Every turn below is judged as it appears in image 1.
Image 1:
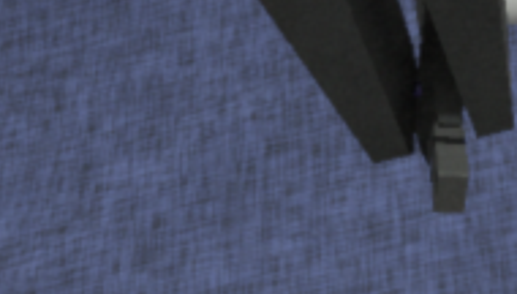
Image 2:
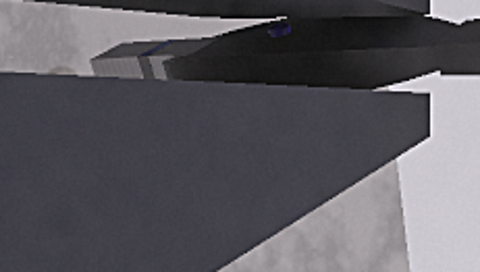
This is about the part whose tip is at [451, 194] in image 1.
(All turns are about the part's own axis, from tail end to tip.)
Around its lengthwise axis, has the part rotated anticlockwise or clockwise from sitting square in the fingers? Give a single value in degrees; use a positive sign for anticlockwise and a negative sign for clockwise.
-22
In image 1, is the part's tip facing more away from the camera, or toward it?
toward
